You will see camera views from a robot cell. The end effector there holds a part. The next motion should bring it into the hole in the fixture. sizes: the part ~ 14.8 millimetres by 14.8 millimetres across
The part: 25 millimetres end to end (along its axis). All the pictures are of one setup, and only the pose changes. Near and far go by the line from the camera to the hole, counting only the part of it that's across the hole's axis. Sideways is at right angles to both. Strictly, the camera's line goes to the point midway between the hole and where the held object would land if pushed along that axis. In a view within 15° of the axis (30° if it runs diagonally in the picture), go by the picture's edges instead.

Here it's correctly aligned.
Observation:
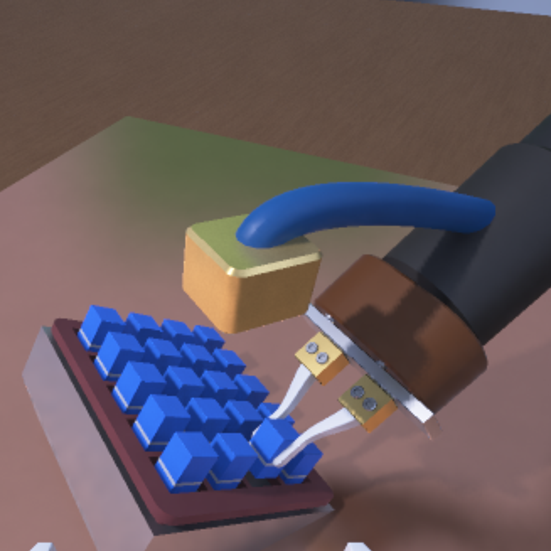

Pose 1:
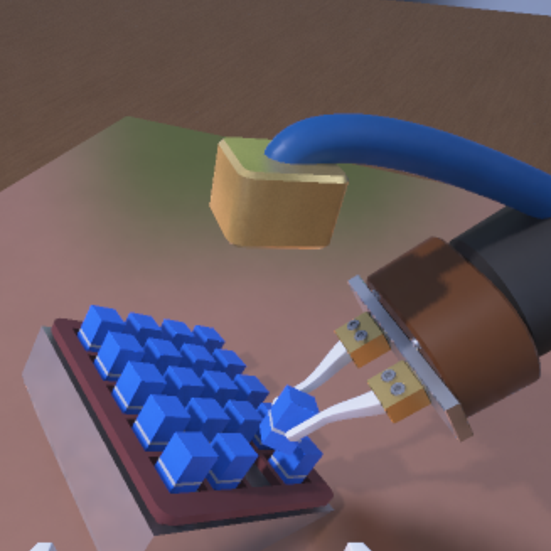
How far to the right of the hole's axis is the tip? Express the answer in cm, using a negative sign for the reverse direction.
-0.09
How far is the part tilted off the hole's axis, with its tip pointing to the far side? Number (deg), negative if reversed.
1.6
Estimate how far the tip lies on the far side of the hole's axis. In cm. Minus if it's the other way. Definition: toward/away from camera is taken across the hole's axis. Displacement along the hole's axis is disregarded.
-0.40
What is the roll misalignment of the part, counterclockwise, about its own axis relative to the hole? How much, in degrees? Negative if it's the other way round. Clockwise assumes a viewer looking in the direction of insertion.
-32.9
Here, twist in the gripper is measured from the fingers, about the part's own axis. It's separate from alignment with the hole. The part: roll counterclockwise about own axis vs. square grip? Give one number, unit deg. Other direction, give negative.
-16.6

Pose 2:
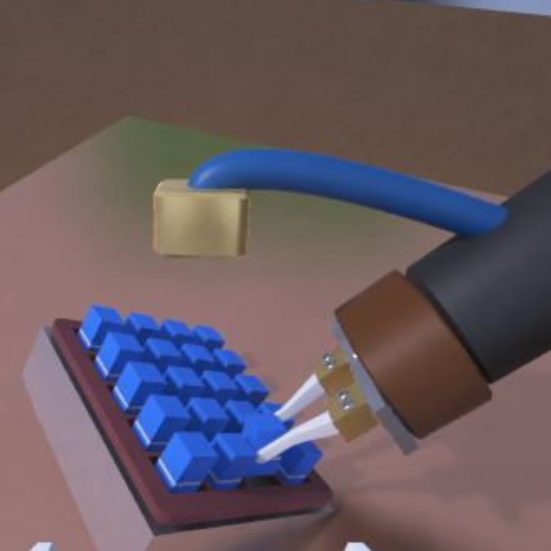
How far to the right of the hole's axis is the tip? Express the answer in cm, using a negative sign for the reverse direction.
-0.08
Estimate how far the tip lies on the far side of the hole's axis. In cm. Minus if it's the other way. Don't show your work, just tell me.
-0.26
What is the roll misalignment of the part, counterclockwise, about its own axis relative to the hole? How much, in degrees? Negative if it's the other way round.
-17.8
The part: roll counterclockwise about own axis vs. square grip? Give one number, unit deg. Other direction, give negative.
17.2

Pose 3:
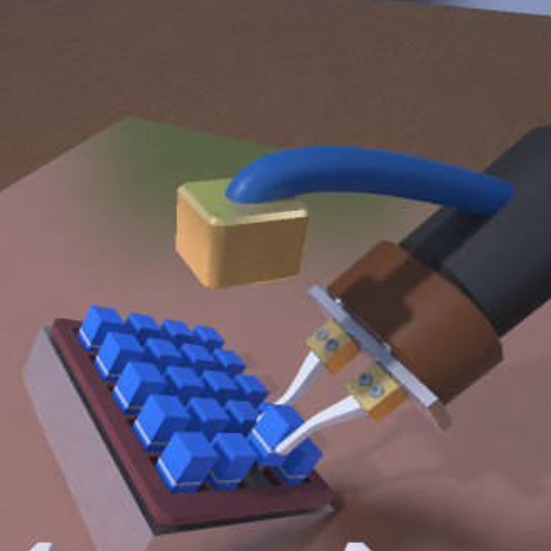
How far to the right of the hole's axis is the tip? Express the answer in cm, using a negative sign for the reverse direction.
-0.19
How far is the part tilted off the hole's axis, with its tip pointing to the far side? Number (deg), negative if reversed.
-0.2
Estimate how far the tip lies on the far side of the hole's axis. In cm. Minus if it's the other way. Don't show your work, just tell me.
-0.25
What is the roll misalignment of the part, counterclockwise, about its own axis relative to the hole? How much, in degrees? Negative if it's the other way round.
0.0
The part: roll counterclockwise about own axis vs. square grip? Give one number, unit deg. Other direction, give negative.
7.8
